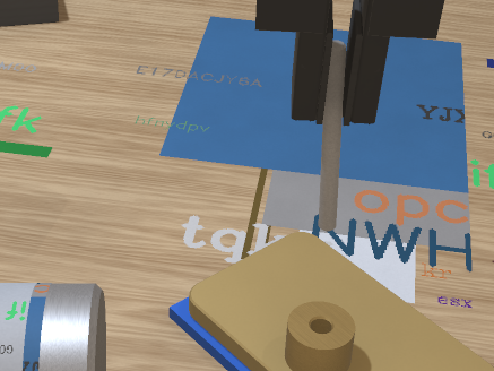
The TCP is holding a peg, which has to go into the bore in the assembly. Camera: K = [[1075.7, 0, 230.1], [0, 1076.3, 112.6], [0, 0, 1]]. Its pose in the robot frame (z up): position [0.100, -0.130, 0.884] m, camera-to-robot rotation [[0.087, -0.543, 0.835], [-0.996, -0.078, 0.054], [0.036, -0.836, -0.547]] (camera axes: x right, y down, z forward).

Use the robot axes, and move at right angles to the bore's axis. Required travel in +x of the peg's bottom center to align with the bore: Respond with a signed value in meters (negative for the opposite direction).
0.0004
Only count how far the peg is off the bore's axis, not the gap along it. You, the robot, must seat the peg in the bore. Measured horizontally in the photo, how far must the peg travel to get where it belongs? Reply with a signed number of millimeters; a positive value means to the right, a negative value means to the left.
+1.5 mm
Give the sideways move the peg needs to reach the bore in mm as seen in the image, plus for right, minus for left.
+1.5 mm
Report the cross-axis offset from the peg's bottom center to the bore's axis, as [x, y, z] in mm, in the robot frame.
[0.4, -1.6, 0.0]
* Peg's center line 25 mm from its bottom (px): (330, 157)
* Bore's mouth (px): (321, 324)
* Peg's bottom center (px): (327, 227)
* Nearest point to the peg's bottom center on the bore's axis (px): (332, 226)
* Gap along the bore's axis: 0.0399 m
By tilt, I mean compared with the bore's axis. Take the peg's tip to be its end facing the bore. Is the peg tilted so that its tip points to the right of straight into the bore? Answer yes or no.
yes
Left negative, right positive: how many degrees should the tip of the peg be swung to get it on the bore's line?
-3°
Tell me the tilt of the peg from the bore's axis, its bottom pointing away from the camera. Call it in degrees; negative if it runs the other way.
-1
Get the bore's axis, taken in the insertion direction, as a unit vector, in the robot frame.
[0.00, 0.00, -1.00]
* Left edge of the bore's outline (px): (310, 323)
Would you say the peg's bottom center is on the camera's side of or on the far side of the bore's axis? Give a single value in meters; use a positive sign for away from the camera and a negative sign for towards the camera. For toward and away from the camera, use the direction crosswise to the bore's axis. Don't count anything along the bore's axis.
-0.0005
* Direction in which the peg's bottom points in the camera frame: [0.01, 0.85, 0.52]
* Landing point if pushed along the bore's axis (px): (316, 325)
